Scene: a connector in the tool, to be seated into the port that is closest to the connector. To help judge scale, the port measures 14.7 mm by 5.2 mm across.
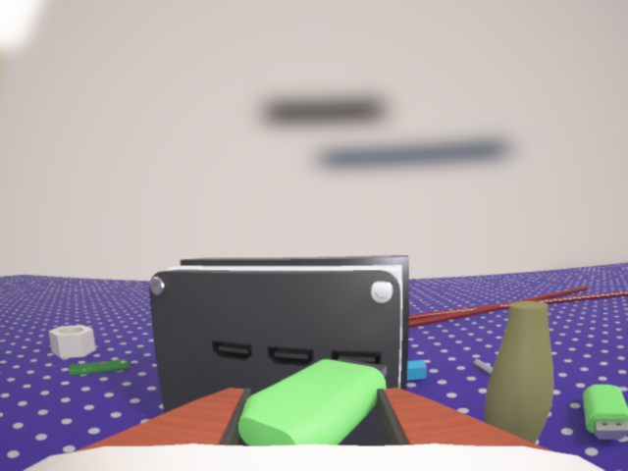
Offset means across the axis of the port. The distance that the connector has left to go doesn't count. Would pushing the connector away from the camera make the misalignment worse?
No
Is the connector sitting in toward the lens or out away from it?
in
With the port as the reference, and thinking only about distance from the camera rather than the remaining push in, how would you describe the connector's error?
Closer to the camera than the target
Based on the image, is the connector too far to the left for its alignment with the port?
No
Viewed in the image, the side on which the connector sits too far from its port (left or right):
Right
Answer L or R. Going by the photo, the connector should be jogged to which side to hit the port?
L
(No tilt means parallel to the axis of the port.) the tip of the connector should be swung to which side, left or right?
left
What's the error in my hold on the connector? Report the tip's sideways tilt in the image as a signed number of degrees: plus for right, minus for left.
16°
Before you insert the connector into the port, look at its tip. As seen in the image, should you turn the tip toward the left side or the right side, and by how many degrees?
The left side, 16 degrees
